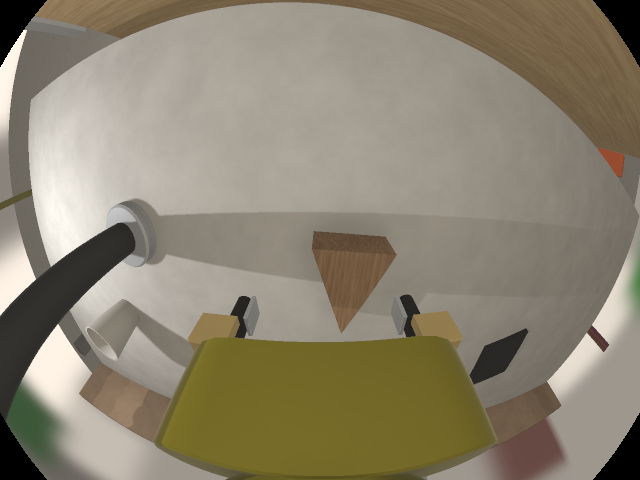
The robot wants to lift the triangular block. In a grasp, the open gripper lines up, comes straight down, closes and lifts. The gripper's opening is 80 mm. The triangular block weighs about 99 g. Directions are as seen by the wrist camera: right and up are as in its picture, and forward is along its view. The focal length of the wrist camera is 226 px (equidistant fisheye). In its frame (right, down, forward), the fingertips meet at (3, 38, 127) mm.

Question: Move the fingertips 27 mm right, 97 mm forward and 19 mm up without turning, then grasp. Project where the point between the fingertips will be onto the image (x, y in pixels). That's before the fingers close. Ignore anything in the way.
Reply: (350, 259)

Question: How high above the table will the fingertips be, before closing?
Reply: 18 mm

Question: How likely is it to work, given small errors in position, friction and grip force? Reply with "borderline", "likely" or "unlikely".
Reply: likely
